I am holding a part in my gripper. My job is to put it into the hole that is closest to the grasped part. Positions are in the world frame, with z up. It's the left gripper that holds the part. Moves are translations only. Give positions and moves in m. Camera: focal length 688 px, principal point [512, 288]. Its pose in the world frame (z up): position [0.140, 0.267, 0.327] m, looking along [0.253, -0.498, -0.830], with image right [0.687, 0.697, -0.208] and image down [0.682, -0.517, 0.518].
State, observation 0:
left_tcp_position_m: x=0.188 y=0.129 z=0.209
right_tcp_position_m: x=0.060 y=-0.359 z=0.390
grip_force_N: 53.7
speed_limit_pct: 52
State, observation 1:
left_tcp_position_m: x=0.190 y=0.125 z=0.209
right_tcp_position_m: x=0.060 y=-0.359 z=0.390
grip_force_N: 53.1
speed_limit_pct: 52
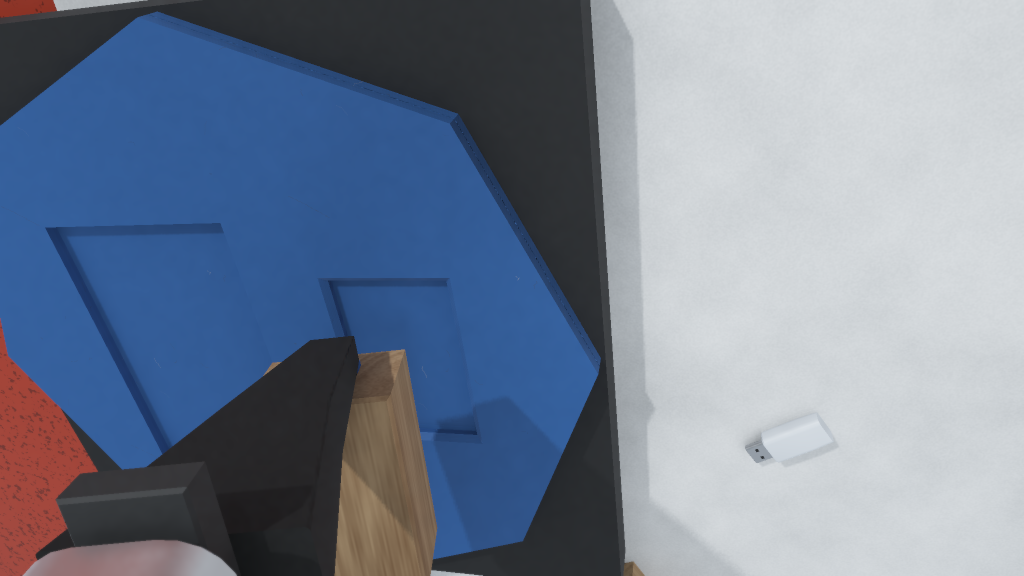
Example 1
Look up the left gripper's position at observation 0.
x=0.188 y=0.129 z=0.209
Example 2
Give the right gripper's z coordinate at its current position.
0.390
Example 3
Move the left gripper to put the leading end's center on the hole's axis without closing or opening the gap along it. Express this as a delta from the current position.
x=0.000 y=0.000 z=0.000
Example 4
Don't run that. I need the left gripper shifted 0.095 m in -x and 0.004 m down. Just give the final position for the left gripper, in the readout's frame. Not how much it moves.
x=0.095 y=0.125 z=0.205
